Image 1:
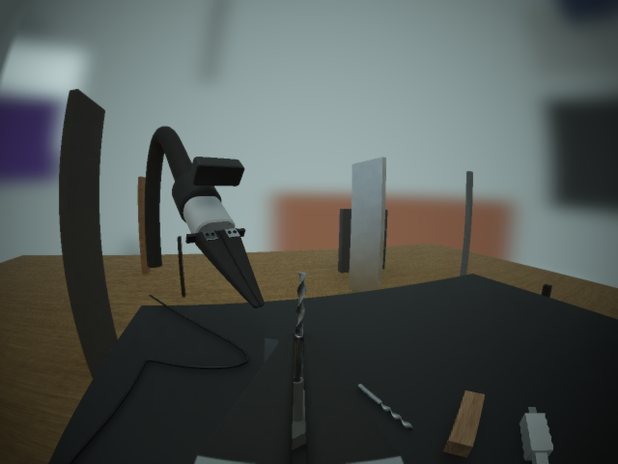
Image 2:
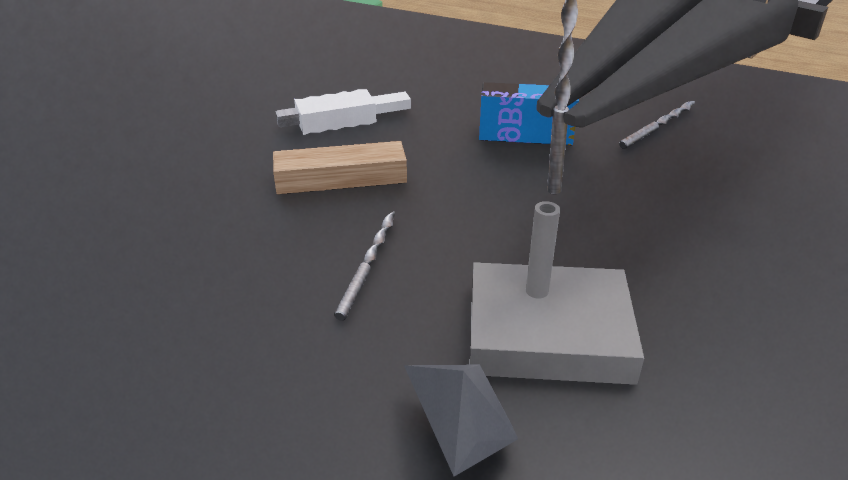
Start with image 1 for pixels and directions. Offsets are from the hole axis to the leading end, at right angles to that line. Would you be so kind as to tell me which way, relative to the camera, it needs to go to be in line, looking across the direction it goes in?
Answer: Away from the camera
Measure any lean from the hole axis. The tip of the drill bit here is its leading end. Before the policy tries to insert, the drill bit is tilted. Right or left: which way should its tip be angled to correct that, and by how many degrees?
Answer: Right, 2 degrees
